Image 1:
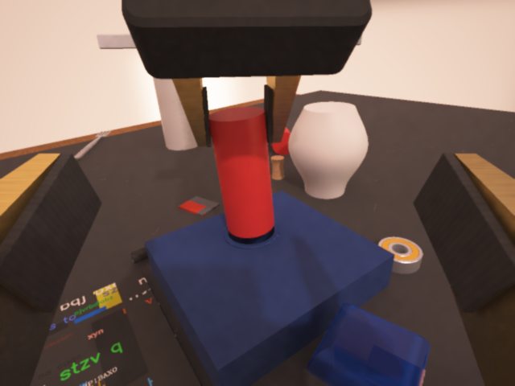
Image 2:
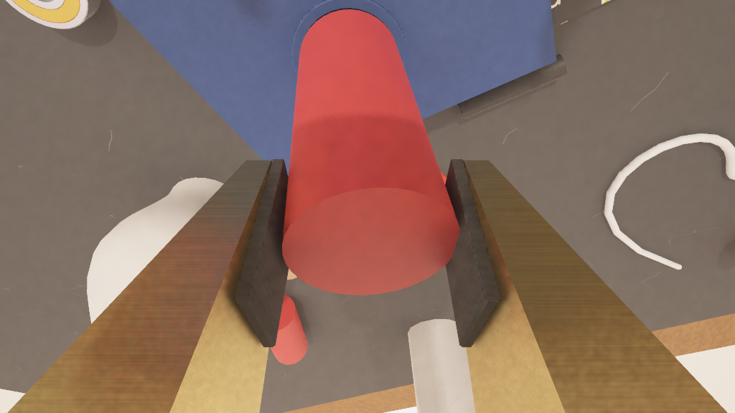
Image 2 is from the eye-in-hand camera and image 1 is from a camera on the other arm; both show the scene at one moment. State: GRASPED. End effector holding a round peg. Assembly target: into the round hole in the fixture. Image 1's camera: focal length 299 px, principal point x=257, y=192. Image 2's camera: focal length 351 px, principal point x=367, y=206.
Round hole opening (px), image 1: x=251, y=230
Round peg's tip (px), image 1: x=250, y=223
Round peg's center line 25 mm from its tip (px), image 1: x=246, y=190
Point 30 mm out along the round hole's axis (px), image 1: x=248, y=191
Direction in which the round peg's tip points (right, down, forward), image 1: [0.10, 0.88, 0.47]
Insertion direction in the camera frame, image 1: [0.05, 0.88, 0.46]
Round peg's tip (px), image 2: x=349, y=62
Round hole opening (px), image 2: x=349, y=60
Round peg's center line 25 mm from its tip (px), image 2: x=354, y=104
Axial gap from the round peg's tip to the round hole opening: 7 mm
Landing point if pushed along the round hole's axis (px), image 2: x=349, y=53
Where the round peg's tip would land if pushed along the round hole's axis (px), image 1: x=251, y=231
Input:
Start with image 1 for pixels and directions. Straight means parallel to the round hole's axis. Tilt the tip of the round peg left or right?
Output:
Left
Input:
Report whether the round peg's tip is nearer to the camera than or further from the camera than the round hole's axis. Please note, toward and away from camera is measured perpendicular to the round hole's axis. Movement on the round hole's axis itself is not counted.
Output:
Nearer
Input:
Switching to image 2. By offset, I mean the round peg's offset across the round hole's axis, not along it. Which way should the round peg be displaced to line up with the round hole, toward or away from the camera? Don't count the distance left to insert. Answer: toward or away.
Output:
away
